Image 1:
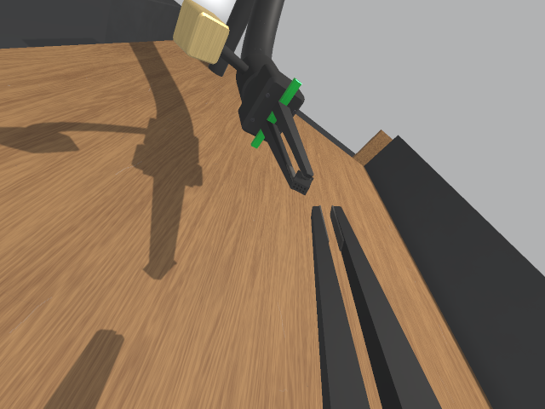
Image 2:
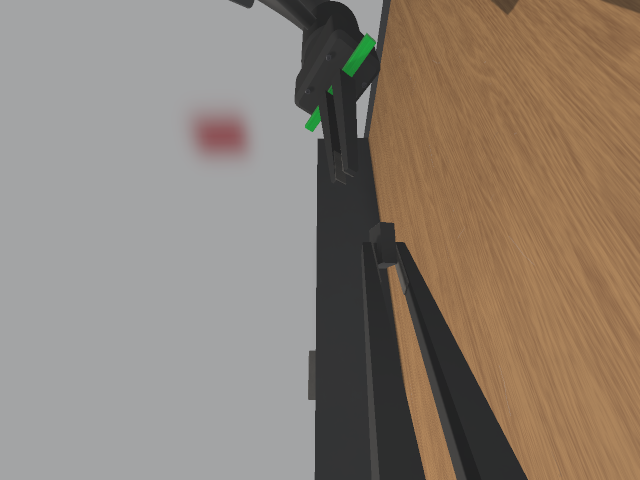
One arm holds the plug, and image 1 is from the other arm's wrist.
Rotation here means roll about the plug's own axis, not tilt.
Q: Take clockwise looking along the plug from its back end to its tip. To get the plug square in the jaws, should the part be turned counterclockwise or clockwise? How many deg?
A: 13° counterclockwise
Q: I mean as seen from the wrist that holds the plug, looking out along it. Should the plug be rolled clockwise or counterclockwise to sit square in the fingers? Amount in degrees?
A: 13° counterclockwise
